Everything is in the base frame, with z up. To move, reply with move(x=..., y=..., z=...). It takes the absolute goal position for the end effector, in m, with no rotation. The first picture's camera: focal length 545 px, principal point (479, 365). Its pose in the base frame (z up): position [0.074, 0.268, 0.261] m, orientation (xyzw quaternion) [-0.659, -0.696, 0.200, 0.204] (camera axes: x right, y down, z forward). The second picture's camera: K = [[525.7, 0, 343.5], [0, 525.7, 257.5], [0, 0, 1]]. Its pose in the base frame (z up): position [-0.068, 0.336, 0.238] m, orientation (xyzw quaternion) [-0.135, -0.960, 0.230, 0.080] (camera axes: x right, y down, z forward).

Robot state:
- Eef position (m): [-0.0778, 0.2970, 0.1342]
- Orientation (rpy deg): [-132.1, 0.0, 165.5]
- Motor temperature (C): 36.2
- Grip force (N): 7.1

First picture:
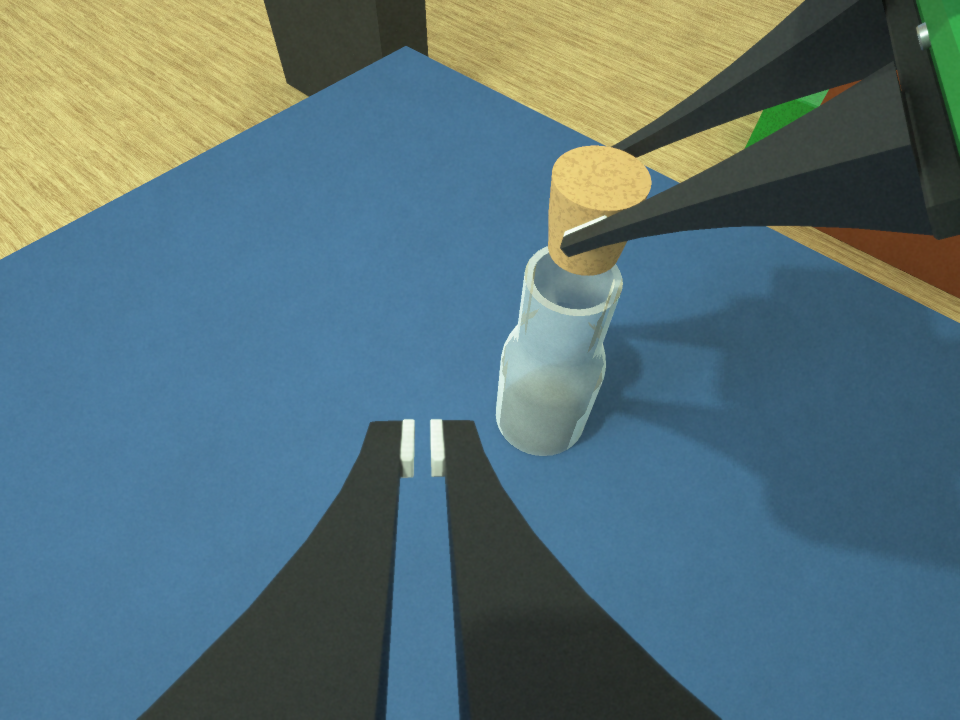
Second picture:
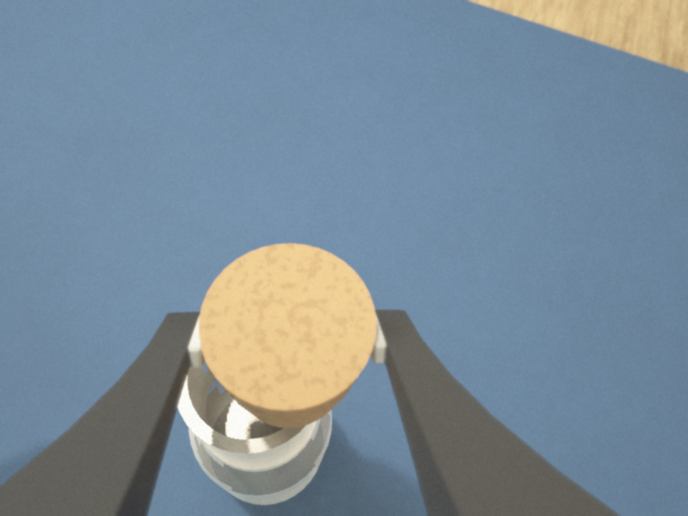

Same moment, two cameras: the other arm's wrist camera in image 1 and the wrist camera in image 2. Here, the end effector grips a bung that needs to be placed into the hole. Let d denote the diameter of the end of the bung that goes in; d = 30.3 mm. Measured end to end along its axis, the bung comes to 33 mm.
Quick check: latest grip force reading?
7.1 N
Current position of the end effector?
[-0.0778, 0.2970, 0.1342]
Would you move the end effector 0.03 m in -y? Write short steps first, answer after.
Now at [-0.0778, 0.2970, 0.1342]
Move by [0.0000, -0.0300, 0.0000]
x: -0.0778 + 0.0000 = -0.0778
y: 0.2970 - 0.0300 = 0.2670
z: 0.1342 + 0.0000 = 0.1342
Answer: move(x=-0.0778, y=0.2670, z=0.1342)
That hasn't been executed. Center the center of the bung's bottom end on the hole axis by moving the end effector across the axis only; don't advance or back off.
move(x=-0.0686, y=0.2938, z=0.1342)
